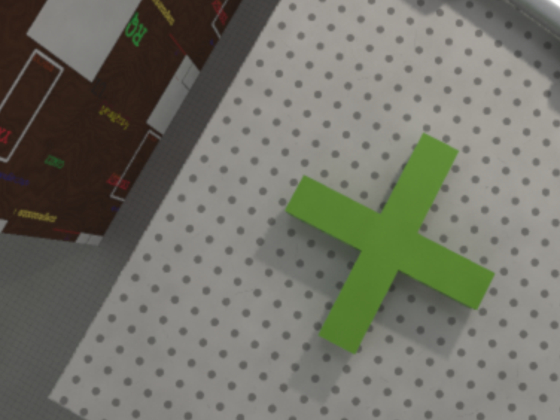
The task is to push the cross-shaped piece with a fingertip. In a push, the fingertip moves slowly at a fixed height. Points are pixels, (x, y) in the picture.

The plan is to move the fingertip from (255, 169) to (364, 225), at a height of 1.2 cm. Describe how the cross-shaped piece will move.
It slides along with almost no turn.
